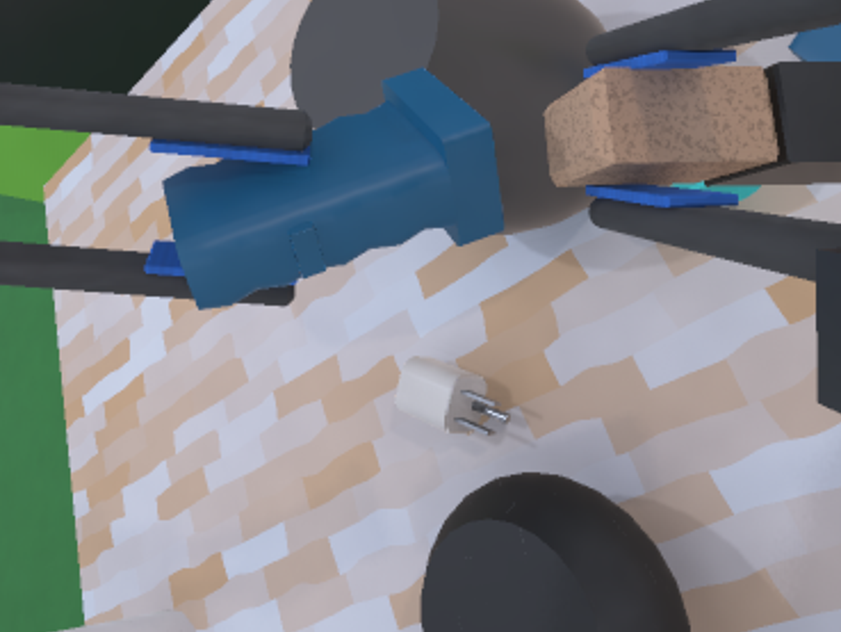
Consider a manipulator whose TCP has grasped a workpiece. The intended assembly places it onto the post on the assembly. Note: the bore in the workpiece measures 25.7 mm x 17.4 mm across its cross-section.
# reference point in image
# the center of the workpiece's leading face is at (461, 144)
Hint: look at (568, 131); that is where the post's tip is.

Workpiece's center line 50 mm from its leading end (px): (232, 223)
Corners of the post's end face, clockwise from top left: (543, 112), (588, 82), (596, 154), (549, 175)
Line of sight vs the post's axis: 67°
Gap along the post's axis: 14.3 mm
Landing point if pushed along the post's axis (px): (528, 143)
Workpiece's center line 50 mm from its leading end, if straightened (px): (219, 149)
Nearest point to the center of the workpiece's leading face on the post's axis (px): (491, 133)
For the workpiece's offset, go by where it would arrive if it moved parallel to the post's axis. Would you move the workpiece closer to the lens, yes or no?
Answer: Yes
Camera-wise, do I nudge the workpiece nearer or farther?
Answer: nearer
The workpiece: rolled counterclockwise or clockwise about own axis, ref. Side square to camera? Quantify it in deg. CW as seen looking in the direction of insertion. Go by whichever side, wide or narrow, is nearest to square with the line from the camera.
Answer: Clockwise, 32°
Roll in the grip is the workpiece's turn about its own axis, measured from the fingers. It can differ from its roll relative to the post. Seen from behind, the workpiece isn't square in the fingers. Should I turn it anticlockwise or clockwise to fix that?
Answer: anticlockwise
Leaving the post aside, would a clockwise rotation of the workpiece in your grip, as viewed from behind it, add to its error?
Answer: Yes
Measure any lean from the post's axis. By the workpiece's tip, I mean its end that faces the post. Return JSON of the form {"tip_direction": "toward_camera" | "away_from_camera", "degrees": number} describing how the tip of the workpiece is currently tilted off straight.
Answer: {"tip_direction": "away_from_camera", "degrees": 3}
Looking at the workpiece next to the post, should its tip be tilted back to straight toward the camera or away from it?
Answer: Its tip should be tilted back toward the camera.
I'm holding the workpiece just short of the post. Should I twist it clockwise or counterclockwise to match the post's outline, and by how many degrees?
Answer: Counterclockwise, 38 degrees.
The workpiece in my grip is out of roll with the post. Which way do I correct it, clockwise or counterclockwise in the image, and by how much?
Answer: Counterclockwise, by 38°.
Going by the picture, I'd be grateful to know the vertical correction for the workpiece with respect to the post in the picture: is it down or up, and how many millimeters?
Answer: Up, 2.2 mm
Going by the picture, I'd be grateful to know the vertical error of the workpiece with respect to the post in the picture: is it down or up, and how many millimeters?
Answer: Down, 2.2 mm
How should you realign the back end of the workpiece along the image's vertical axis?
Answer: Tilt it up
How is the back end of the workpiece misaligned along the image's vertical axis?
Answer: Tilted down
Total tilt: 18°
